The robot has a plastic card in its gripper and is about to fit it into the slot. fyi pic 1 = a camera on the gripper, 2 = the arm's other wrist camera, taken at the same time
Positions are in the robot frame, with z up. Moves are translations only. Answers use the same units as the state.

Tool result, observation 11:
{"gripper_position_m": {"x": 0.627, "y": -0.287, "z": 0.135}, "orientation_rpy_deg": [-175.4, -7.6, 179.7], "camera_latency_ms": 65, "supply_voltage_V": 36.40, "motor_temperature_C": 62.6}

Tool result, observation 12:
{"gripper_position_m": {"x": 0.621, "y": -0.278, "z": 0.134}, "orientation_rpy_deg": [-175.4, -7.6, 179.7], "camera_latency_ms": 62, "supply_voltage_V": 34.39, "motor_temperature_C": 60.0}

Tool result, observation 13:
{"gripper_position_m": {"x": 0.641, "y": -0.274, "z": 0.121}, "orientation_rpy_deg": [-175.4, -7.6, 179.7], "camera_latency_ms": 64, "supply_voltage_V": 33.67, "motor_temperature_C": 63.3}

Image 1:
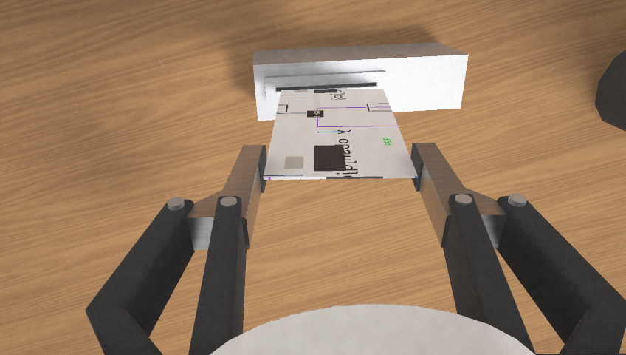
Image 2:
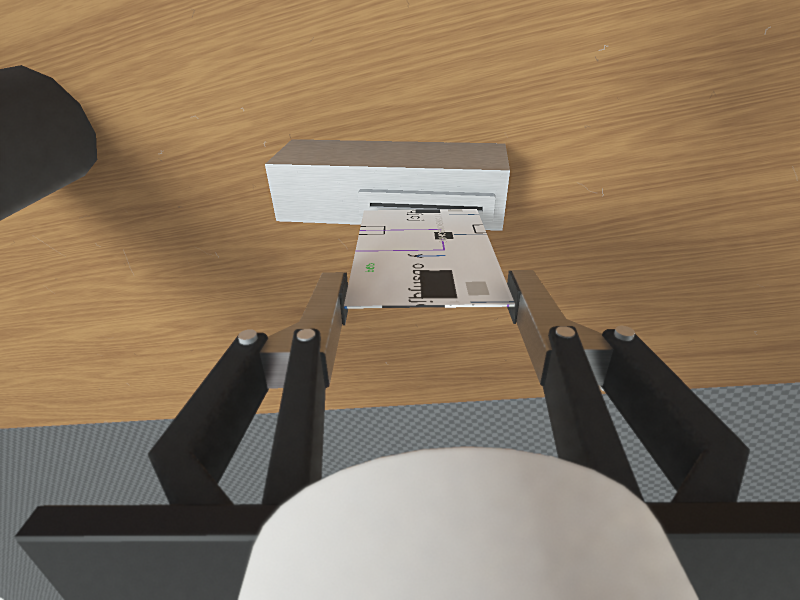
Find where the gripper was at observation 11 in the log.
{"x": 0.627, "y": -0.287, "z": 0.135}

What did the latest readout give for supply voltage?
33.67 V
